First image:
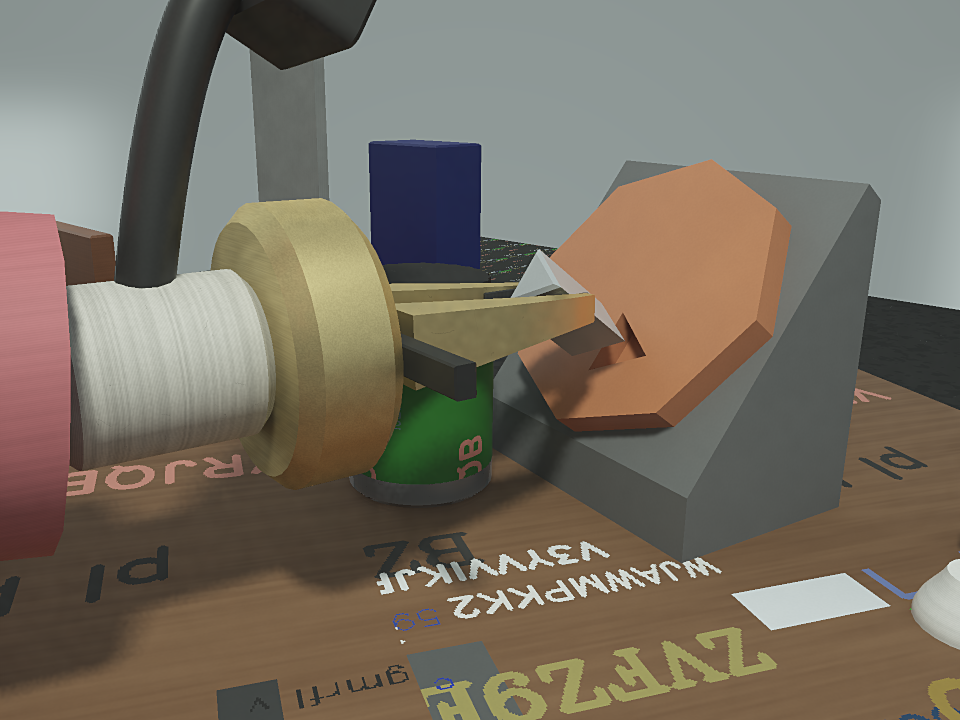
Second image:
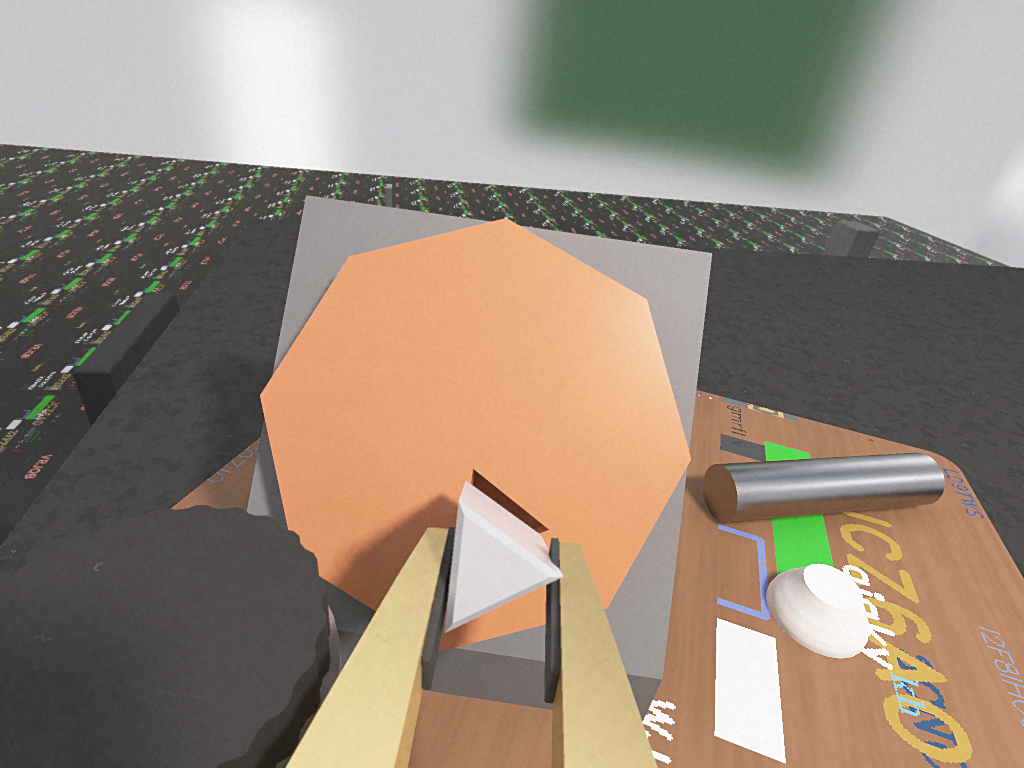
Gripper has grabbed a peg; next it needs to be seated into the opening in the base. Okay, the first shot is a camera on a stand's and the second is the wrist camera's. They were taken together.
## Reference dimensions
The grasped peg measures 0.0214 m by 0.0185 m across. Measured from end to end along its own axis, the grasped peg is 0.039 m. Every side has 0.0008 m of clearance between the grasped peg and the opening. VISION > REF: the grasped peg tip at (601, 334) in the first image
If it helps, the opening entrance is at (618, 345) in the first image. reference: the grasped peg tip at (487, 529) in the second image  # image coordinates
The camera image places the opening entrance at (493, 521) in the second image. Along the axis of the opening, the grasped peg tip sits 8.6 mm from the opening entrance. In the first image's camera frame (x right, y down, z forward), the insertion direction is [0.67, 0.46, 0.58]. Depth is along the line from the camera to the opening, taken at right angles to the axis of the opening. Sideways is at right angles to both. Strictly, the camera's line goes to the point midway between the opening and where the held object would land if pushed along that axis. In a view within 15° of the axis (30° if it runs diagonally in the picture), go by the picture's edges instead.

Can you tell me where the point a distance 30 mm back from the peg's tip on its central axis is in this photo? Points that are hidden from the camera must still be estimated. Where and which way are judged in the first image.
(549, 291)
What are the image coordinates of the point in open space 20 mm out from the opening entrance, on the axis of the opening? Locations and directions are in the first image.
(583, 317)
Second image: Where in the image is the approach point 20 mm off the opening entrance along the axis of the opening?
(490, 535)
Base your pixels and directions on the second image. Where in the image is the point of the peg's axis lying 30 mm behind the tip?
(488, 559)
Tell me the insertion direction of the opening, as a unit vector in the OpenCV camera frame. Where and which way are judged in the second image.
[0.00, 0.09, 1.00]
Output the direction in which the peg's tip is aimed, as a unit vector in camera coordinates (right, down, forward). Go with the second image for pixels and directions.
[-0.05, 0.08, 1.00]
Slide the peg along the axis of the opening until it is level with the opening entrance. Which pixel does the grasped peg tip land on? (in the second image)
(488, 523)
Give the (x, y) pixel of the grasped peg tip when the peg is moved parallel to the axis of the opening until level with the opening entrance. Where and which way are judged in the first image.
(615, 346)
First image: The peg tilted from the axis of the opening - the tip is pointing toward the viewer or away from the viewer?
away
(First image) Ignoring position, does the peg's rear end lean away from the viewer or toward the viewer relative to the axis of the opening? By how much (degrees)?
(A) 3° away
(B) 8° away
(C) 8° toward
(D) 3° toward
D
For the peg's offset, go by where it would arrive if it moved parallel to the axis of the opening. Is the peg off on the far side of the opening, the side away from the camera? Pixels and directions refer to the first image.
Yes
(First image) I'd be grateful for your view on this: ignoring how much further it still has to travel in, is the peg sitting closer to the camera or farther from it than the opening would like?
farther
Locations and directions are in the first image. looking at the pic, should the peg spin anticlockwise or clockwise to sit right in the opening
clockwise
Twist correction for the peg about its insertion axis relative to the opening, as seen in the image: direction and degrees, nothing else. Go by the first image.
clockwise 3°
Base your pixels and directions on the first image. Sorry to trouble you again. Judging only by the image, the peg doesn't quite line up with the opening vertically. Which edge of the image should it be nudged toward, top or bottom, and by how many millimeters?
Top, 0.8 mm
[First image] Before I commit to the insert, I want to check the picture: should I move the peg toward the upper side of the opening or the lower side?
Move it toward the upper side in the picture.
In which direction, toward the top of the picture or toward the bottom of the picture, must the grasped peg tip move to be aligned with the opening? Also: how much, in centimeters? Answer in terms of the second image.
up, 0.04 cm
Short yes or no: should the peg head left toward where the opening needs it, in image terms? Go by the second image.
No
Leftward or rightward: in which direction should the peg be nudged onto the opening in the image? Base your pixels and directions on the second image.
Rightward
